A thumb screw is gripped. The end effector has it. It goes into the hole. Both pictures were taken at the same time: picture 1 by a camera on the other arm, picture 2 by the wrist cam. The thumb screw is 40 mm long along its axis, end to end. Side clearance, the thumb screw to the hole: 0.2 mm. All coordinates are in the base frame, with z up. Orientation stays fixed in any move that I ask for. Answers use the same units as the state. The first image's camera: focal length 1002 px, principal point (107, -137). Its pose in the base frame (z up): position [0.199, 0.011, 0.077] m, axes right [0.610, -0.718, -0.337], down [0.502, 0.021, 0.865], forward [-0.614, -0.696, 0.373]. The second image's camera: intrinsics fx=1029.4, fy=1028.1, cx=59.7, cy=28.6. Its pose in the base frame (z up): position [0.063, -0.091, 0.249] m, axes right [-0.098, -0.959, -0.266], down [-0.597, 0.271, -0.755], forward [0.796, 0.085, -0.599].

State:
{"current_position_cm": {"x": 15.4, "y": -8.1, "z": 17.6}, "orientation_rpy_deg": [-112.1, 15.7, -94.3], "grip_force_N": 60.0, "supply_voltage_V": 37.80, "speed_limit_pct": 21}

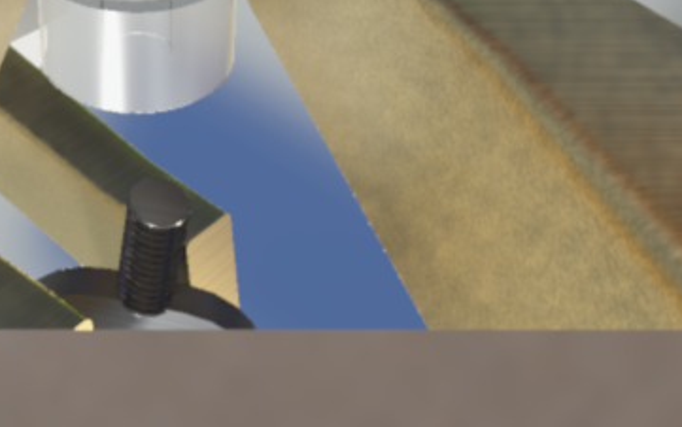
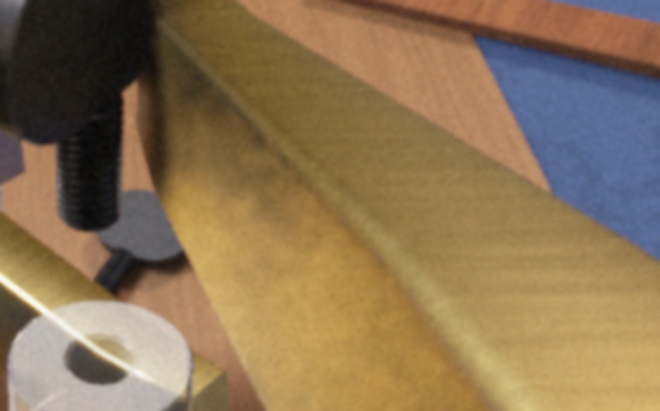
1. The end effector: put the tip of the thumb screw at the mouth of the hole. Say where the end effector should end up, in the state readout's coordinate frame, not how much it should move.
{"x": 14.5, "y": -7.7, "z": 16.0}
